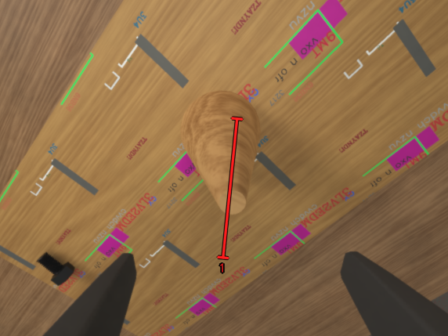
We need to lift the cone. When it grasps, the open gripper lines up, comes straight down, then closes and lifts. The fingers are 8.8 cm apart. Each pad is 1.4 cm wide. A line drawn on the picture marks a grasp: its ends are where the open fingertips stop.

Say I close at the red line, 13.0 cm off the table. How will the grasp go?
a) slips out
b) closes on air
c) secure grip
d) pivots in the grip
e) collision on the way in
c
